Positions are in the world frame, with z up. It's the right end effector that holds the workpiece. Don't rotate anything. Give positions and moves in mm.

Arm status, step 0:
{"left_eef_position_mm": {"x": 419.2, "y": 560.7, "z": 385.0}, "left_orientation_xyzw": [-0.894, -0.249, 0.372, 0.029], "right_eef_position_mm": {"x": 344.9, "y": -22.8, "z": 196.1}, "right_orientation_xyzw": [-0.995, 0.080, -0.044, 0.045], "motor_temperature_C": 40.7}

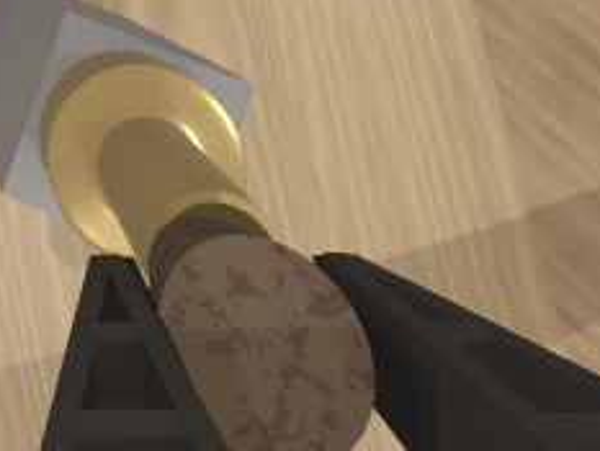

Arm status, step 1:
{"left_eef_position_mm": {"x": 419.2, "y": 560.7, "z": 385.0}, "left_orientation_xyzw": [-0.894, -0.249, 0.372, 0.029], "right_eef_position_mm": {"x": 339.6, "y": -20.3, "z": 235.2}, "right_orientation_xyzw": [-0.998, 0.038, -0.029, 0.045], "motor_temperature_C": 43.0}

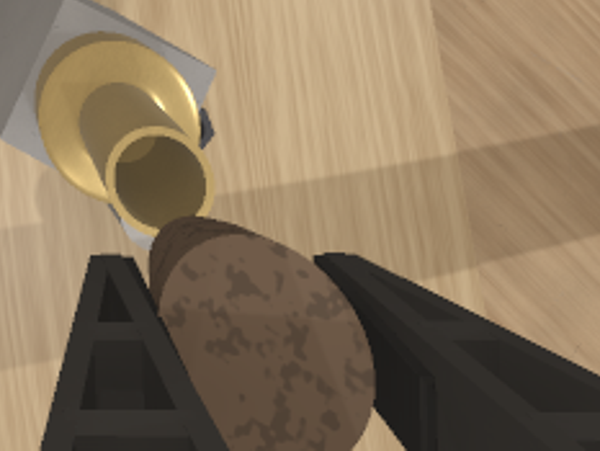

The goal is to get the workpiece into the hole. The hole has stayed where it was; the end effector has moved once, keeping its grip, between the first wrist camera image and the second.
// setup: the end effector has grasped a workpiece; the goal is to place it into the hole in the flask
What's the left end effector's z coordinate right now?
385.0
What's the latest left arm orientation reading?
[-0.894, -0.249, 0.372, 0.029]
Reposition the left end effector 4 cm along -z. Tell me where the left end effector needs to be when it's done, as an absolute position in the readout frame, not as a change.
{"x": 419.2, "y": 560.7, "z": 345.0}
